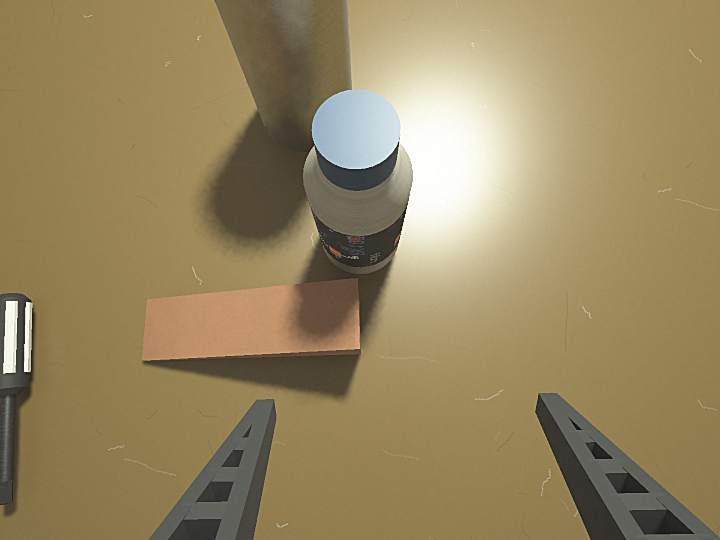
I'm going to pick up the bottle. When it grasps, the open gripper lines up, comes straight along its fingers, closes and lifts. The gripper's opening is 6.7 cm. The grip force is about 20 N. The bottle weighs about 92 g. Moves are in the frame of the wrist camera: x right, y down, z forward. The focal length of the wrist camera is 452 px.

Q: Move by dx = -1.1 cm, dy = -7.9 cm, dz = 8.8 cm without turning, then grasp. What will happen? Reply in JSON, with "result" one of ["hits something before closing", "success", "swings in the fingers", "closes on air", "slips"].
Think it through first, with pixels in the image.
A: Open fingertips: (288, 174) and (436, 170)
Their height above the table: 4.8 cm
Way in: clear.
The fingers overlap it by 4.9 cm from their tips.
Width at the pads: 4.1 cm
Once gripped, the pads press on it head-on.
Weight: about 92 g
Center of mass: (359, 202)
The pads can hold that.
Answer: {"result": "success"}
